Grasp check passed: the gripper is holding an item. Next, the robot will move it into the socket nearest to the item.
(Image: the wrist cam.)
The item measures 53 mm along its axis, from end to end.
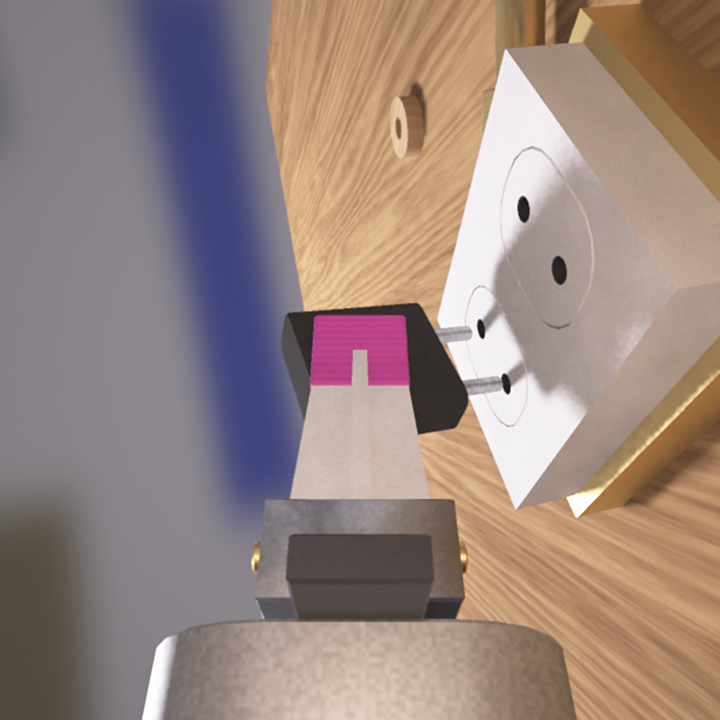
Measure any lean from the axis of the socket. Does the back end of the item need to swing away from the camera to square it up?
Yes
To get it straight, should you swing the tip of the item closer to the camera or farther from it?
closer
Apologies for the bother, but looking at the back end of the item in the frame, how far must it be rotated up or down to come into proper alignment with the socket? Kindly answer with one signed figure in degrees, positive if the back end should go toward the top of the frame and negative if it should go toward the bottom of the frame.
-3°
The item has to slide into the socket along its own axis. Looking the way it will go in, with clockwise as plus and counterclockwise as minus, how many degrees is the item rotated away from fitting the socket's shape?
-5°
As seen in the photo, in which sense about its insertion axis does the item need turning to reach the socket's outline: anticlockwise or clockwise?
clockwise
